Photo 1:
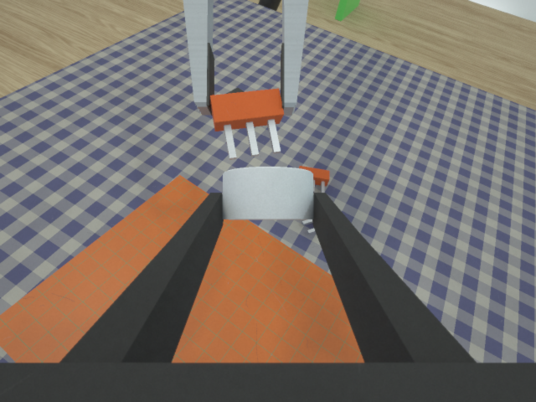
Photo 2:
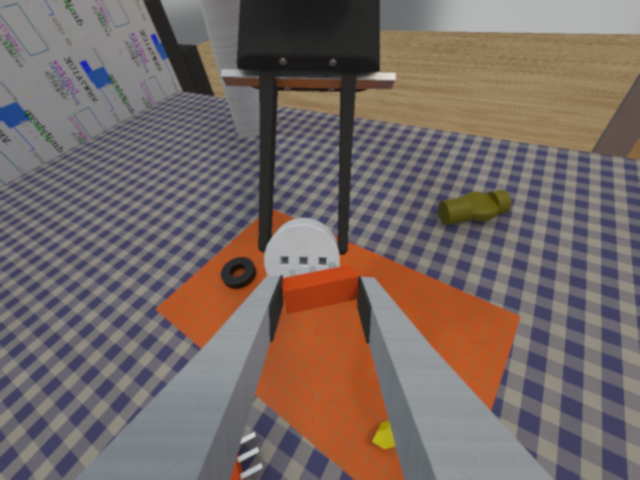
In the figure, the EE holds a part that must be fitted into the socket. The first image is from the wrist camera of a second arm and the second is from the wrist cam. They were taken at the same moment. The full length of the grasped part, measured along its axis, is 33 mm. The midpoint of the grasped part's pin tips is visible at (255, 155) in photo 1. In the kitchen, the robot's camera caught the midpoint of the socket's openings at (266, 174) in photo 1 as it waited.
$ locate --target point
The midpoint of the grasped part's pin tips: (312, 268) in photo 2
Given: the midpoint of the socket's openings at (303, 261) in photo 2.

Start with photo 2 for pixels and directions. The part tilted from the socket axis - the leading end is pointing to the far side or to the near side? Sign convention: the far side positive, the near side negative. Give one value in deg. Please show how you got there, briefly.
Leading end at (312, 268)
30 mm back along its center line: (321, 291)
If it were straight, that would be at (310, 288)
The difference has a component of 2.2 px to the far side
At about 1.87 px/mm, that's 2.2 / 1.87 = 1.2 mm
Its rear end leans asin(1.2 / 30) = 2° that way, so its leading end points to the near side
Answer: -2
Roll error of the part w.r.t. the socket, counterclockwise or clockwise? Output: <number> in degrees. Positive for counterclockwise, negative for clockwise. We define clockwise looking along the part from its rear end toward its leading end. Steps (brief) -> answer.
Across its leading end, its midline runs from (289, 273) to (334, 264)
Matched to the socket, that would run from (289, 269) to (334, 267)
So it's rolled about 9° counterclockwise
Answer: 9
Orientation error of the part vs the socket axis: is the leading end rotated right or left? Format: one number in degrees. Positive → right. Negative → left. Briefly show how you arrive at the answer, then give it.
Leading end at (312, 268)
30 mm back along its center line: (321, 291)
If it were straight, that would be at (310, 288)
The difference has a component of 11.5 px right
At about 2.0 px/mm, that's 11.5 / 2.0 = 5.8 mm
Its rear end leans asin(5.8 / 30) = 11° that way, so its leading end points left
Answer: -11
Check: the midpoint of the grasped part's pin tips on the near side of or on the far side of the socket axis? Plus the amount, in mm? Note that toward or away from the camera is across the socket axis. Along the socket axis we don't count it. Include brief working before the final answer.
Photo 2: leading end at (312, 268), socket at (303, 261)
Photo 1: leading end at (255, 155), socket at (266, 174)
Let g be the gap along the axis, d the offset away from photo 2's camera, and s the offset to the right in photo 2
s ≈ 6.0 mm
In photo 2 it looks 3.3 mm out along the axis: 0.31 g + 0.95 d - 0.05 s = 3.3
In photo 1 it looks 9.8 mm out along the axis: 0.99 g - 0.15 d - 0.02 s = 9.8
Solving: g = 10.1 mm, d = 0.5 mm
Answer: Far side, 0.5 mm
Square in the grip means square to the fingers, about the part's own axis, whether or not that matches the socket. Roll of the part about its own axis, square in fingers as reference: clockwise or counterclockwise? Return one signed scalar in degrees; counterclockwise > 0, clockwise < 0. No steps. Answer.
8
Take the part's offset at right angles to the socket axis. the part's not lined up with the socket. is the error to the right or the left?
to the right
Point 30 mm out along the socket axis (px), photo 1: (266, 118)
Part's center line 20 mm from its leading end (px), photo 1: (248, 120)
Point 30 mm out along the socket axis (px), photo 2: (300, 278)
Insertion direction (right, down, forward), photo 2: [0.01, -0.23, 0.97]
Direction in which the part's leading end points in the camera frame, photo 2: [-0.18, -0.30, 0.94]
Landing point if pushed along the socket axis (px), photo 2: (312, 263)
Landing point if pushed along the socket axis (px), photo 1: (255, 174)
